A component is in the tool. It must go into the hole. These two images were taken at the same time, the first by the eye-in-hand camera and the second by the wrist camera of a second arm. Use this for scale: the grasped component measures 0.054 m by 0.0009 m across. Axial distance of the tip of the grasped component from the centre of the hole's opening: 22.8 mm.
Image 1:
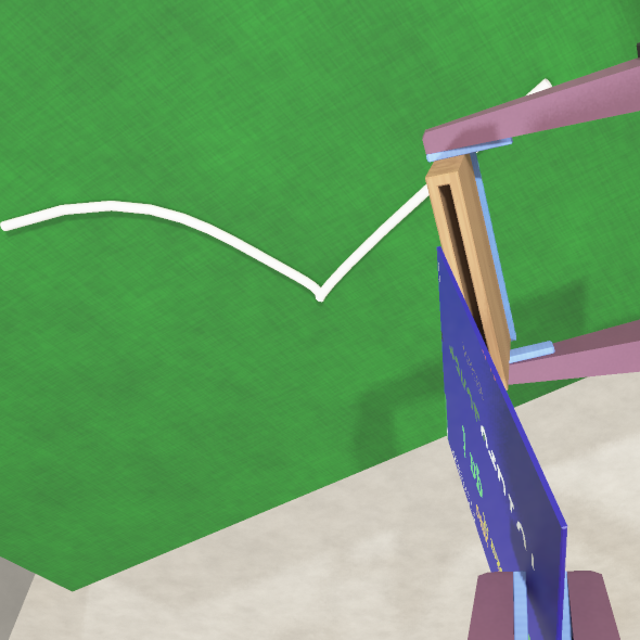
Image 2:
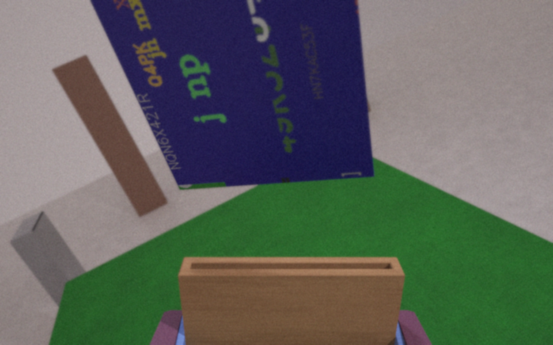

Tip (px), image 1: [443, 348]
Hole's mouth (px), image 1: [468, 290]
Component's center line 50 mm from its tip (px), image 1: [497, 492]
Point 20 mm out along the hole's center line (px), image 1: [462, 319]
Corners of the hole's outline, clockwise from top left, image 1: [437, 186], [449, 184], [496, 383], [485, 385]
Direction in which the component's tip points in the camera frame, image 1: [-0.27, -0.51, 0.82]
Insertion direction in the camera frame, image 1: [0.02, -0.38, 0.92]
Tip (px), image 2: [271, 183]
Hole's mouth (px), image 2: [290, 265]
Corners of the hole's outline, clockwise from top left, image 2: [191, 262], [389, 262], [392, 268], [189, 268]
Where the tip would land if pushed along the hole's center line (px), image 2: [271, 253]
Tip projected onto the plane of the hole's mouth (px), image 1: [452, 312]

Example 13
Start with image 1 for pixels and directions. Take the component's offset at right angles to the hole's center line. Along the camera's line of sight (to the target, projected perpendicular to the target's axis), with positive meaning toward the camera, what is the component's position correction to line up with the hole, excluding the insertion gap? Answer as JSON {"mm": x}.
{"mm": 7.2}

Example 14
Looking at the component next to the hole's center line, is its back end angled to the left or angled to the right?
Right

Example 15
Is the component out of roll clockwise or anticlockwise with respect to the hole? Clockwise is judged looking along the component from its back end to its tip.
Clockwise

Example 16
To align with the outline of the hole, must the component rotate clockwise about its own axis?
No

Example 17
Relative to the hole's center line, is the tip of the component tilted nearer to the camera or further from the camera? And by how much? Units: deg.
Nearer, 6°

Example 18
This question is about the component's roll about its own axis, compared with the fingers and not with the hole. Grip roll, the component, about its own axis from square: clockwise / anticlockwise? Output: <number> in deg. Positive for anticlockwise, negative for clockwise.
0

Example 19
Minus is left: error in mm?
-2.8 mm

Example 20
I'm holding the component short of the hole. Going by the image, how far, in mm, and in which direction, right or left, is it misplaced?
2.8 mm, left

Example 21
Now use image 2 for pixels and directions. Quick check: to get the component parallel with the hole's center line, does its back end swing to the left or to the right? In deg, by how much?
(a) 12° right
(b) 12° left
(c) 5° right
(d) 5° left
a

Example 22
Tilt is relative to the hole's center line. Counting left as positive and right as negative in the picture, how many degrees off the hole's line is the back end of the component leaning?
12°

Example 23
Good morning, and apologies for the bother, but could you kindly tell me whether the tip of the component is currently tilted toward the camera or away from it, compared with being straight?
Away

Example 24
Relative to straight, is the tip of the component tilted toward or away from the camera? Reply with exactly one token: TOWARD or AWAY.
AWAY
